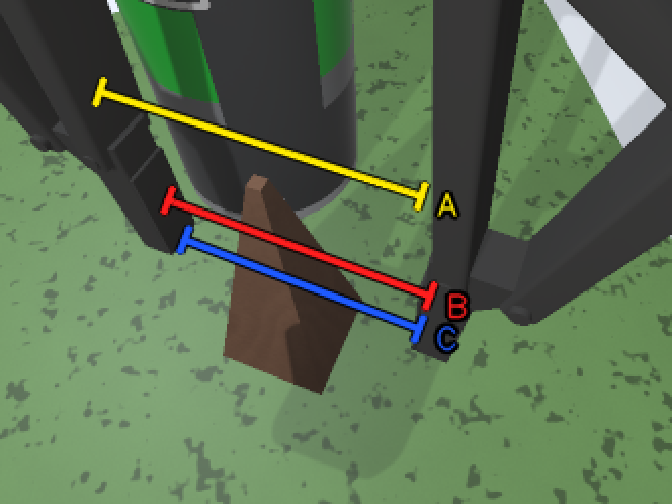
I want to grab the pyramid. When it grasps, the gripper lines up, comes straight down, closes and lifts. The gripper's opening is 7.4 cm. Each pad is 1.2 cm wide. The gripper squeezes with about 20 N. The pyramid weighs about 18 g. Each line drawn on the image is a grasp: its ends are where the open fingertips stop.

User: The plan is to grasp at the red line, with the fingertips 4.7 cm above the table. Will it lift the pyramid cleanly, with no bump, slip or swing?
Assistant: Yes.
